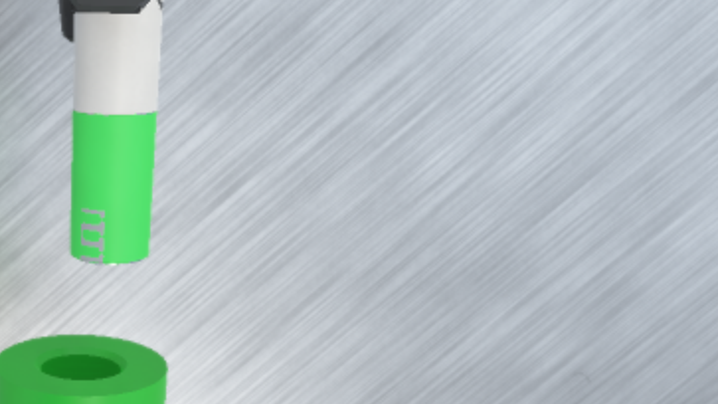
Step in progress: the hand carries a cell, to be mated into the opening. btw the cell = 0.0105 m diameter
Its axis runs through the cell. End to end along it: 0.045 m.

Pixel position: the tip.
(109, 255)

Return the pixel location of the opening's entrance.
(80, 362)

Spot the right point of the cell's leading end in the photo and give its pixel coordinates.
(147, 256)

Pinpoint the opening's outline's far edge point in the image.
(81, 349)

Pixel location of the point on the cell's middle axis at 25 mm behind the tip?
(116, 54)

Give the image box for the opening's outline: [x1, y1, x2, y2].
[40, 349, 121, 377]

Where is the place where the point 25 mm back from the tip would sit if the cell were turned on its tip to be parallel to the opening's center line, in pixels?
(117, 54)

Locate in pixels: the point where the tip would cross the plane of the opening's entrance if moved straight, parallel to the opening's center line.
(105, 357)

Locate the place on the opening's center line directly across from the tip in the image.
(83, 259)

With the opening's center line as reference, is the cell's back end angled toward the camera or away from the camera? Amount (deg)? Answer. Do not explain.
0°
